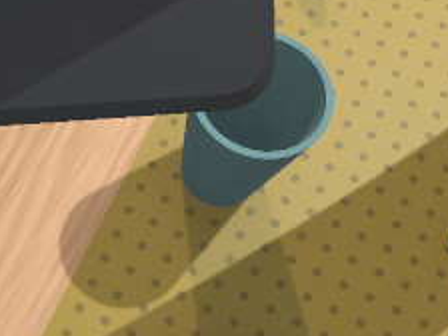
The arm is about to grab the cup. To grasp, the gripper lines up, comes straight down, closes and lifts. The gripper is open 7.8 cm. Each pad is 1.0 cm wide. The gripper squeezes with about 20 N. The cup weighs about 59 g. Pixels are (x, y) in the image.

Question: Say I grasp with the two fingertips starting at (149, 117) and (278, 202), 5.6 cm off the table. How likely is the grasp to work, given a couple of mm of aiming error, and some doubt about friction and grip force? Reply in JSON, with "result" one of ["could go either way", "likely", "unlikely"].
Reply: {"result": "likely"}
